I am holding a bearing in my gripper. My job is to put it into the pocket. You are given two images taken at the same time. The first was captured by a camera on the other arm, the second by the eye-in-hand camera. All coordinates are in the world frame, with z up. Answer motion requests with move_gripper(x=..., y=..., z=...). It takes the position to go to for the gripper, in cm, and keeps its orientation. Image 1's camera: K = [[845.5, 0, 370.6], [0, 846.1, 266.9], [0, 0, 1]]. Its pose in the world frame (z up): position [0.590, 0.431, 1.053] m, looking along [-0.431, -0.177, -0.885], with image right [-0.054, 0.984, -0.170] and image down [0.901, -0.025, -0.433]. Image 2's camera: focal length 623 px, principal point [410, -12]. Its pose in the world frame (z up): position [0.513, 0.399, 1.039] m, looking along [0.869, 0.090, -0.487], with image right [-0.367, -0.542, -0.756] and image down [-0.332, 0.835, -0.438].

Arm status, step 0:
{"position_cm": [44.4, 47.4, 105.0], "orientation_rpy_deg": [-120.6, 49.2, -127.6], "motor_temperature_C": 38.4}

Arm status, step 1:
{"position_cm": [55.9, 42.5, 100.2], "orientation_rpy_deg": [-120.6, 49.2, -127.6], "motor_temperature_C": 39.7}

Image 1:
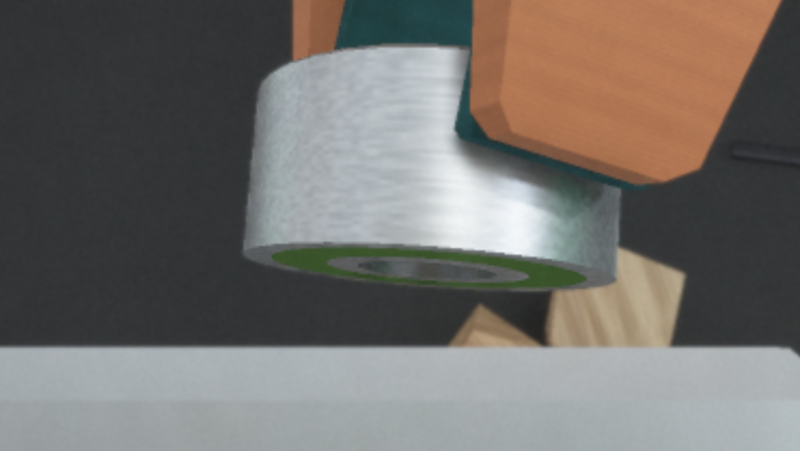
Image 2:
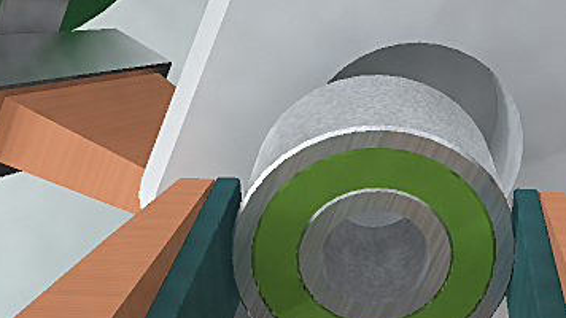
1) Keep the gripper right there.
move_gripper(x=55.9, y=42.5, z=100.2)

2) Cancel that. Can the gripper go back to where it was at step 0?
move_gripper(x=44.4, y=47.4, z=105.0)

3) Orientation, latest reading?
[-120.6, 49.2, -127.6]
